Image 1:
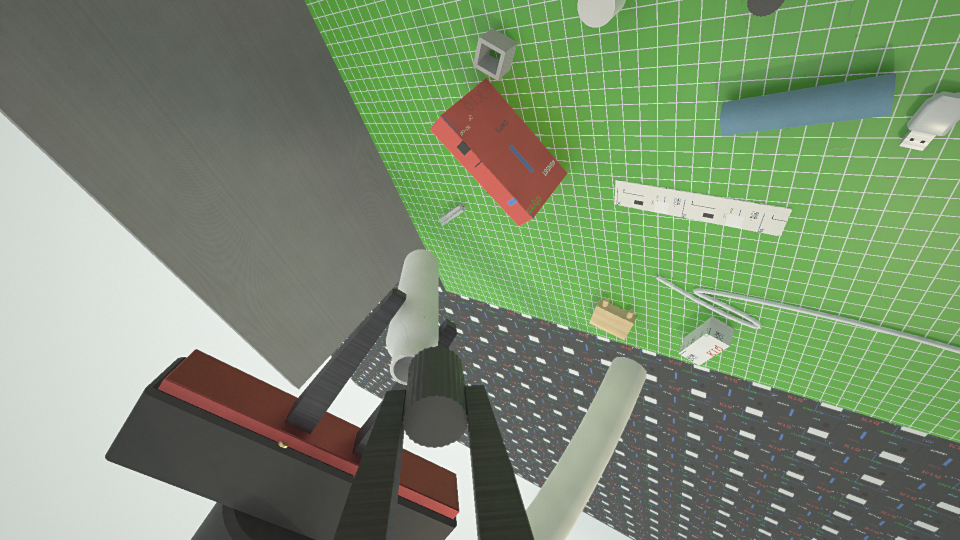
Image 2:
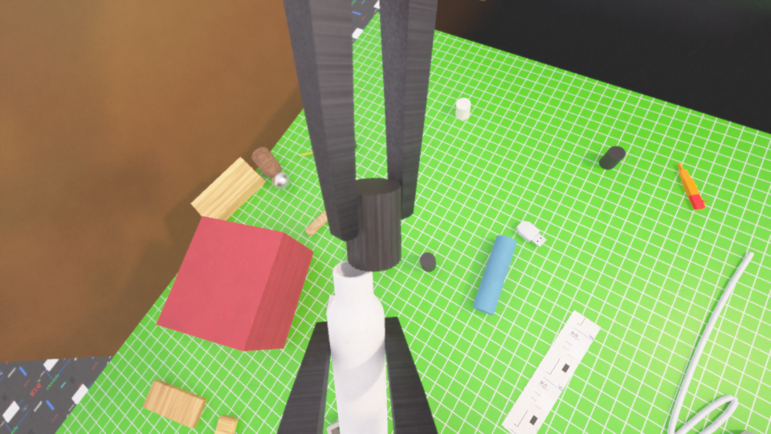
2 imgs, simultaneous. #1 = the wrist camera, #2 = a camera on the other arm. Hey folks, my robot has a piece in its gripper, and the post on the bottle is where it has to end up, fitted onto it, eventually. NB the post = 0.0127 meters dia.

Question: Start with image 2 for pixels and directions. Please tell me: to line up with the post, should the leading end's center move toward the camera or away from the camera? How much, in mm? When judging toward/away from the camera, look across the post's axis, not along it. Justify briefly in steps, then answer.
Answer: Image 2: leading end at (374, 257), post at (352, 268)
Image 1: leading end at (436, 369), post at (408, 369)
Let g be the gap along the axis, d the offset away from image 2's camera, and s the offset to the right in image 2
s ≈ 7.5 mm
In image 2 it looks 3.1 mm out along the axis: 0.86 g + 0.52 d - 0.02 s = 3.1
In image 1 it looks -0.7 mm out along the axis: 0.57 g - 0.73 d + 0.37 s = -0.7
Solving: g = 0.6 mm, d = 5.2 mm
Answer: toward, 5.2 mm
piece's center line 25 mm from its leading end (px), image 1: (435, 421)
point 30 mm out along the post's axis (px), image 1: (401, 434)
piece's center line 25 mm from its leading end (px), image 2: (371, 187)
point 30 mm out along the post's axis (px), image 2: (346, 179)
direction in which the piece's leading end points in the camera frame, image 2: [0.02, 0.92, 0.38]
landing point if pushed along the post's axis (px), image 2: (374, 259)
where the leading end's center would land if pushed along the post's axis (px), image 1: (436, 368)
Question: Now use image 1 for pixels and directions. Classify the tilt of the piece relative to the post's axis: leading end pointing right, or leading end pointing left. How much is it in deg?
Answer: 0°
